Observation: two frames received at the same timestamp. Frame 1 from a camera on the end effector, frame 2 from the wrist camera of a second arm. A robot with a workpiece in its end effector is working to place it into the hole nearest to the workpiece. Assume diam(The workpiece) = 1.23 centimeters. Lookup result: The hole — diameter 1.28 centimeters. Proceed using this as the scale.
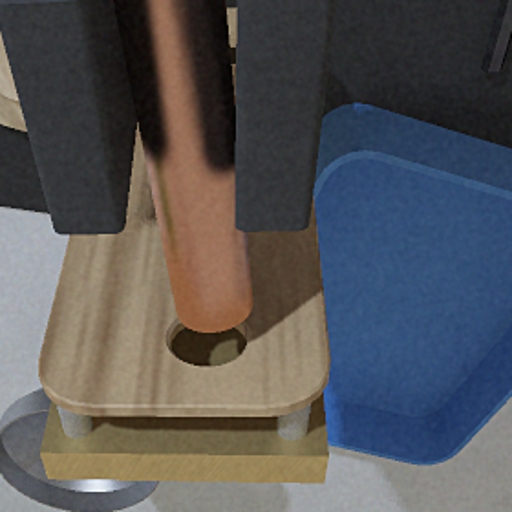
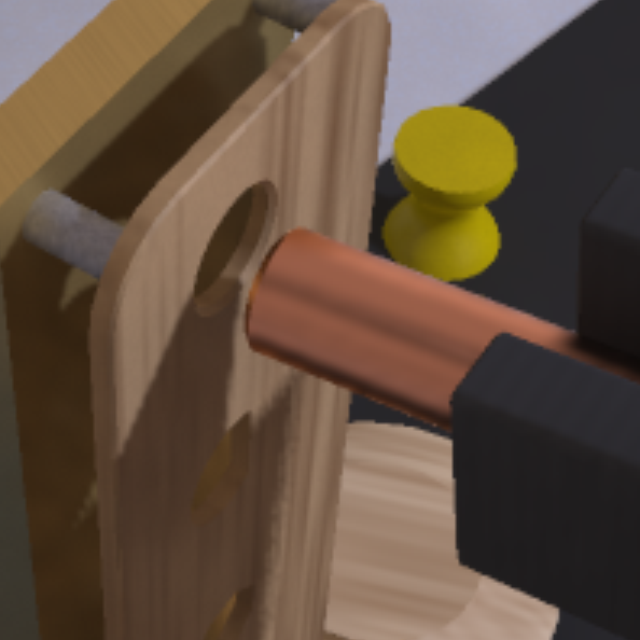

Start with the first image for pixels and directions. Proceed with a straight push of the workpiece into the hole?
Not yet. Swing the workpiece's tail end 6° to the right, pivoting on its tip. Move the workpiece 1 mm to the left and 1 mm toward the viewer. Then push it straight in.
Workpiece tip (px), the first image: (214, 310)
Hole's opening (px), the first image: (208, 336)
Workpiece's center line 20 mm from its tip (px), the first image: (199, 200)
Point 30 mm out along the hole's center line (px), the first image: (204, 164)
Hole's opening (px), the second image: (236, 248)
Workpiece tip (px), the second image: (270, 286)
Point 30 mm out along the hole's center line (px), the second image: (520, 396)
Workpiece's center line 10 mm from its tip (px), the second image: (367, 324)
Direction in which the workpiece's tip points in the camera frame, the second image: [-0.89, -0.35, 0.29]
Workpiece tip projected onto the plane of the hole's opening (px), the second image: (229, 264)
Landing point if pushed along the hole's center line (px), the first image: (215, 331)
